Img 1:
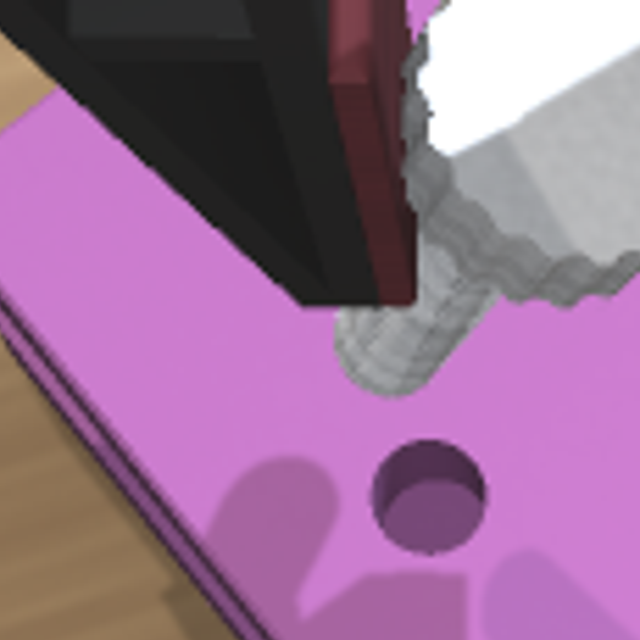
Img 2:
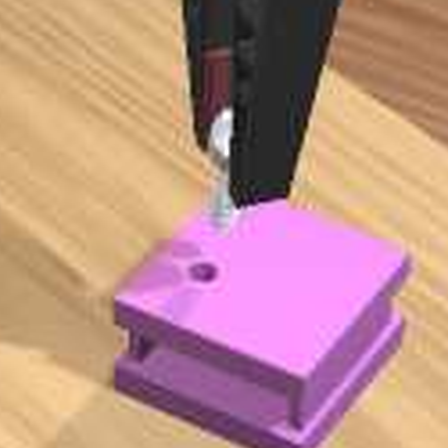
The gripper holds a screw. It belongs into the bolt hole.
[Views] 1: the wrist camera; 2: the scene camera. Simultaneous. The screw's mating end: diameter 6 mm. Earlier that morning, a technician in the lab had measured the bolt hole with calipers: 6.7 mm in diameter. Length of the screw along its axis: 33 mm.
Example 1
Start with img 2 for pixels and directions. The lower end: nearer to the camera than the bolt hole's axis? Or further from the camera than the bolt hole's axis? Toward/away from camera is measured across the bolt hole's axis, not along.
Further
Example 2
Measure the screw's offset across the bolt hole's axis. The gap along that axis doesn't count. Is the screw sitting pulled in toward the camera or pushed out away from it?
Pushed out away from the camera, 3.1 mm.
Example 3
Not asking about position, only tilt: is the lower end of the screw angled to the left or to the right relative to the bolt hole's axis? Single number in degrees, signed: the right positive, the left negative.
-7
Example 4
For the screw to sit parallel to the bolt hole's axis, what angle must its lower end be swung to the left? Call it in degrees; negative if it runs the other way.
-7
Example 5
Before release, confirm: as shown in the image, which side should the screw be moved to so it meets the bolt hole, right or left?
Left
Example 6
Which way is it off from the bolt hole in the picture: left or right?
Right
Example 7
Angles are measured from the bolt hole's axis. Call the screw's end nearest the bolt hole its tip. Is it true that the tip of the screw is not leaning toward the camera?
Yes
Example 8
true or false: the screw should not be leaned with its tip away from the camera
true
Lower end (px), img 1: (384, 344)
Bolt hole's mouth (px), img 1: (428, 497)
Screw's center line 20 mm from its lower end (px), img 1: (492, 209)
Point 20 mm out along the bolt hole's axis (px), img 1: (401, 379)
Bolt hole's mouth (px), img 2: (202, 272)
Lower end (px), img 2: (220, 220)
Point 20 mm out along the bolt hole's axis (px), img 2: (205, 200)
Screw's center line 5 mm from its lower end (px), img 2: (224, 208)
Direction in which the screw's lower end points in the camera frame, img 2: [-0.11, 0.60, 0.79]
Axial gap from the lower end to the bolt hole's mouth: 12.2 mm
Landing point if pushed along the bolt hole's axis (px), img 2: (219, 264)
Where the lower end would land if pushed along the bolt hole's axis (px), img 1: (402, 418)
